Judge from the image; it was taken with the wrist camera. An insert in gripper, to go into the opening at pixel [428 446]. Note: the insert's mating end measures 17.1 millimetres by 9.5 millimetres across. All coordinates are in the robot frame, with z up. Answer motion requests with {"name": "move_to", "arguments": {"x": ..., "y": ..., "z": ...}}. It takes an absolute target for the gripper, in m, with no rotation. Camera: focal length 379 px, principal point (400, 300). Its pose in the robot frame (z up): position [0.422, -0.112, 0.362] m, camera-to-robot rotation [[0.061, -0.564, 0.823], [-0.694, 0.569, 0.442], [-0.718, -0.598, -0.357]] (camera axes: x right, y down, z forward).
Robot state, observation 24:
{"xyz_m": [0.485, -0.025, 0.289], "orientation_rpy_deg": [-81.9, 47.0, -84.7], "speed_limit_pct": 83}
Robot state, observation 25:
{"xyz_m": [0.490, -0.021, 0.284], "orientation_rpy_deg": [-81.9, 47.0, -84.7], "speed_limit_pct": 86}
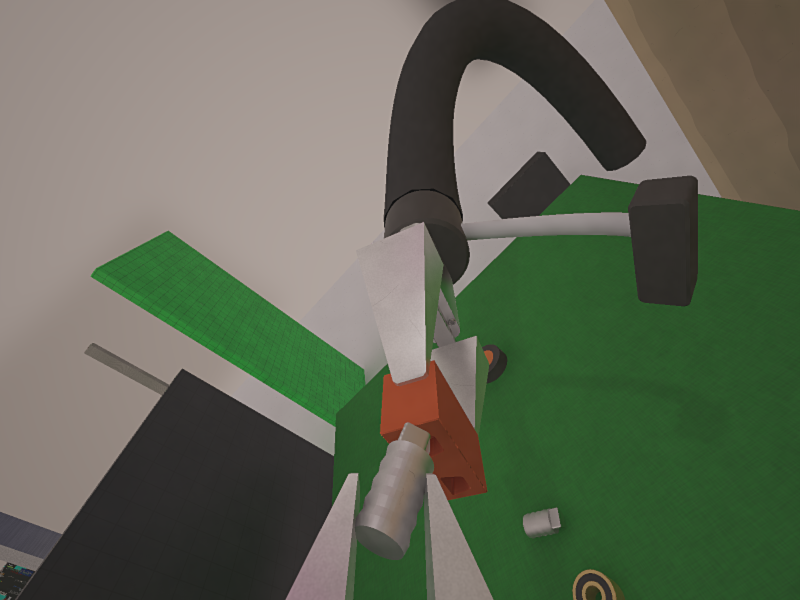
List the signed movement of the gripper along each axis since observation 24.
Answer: [0.005, 0.004, -0.005]
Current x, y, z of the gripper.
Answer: [0.490, -0.021, 0.284]
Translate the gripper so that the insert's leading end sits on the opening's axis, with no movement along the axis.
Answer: {"name": "move_to", "arguments": {"x": 0.491, "y": -0.013, "z": 0.269}}
